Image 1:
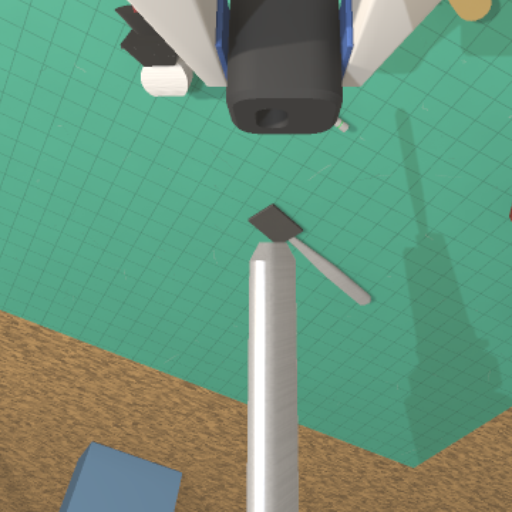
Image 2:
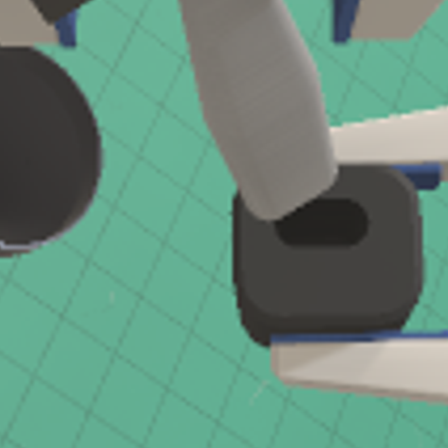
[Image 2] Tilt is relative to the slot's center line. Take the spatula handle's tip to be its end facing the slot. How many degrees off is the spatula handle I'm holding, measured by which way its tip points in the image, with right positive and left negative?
4°
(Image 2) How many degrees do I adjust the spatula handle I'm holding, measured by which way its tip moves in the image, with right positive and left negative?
-4°
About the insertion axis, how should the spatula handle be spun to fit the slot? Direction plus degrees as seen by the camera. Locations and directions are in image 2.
CW 30°
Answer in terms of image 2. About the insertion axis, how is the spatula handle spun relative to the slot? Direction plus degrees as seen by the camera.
CCW 30°
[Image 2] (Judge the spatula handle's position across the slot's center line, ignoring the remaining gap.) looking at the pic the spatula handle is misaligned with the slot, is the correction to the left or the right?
to the right
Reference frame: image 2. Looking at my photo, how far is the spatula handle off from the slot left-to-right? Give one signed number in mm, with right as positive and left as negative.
-4.8 mm
